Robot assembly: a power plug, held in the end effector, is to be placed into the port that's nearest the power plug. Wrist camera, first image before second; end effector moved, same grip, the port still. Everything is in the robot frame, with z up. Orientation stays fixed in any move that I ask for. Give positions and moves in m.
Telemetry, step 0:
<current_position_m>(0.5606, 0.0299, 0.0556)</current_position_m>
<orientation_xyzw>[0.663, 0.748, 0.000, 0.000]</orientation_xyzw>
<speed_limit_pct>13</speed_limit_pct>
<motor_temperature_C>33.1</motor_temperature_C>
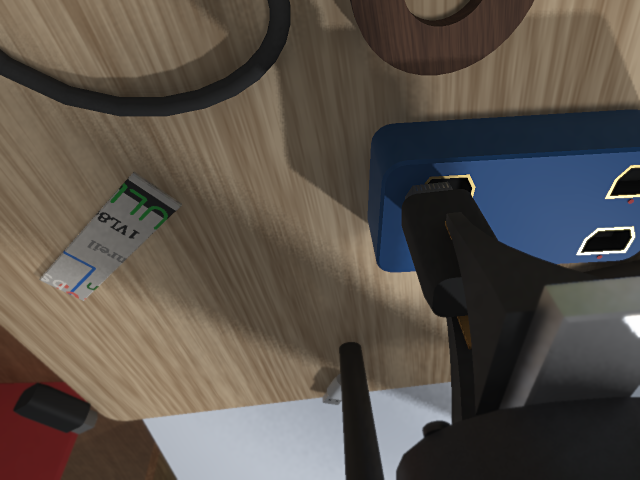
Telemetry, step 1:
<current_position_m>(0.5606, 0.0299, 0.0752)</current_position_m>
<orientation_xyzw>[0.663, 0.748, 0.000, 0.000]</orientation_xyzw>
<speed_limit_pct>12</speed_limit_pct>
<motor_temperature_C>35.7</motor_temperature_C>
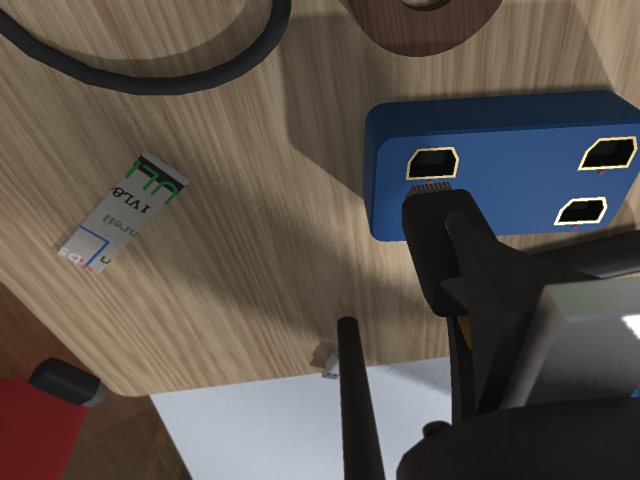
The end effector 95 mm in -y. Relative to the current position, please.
(0.0000, -0.0950, 0.0000)
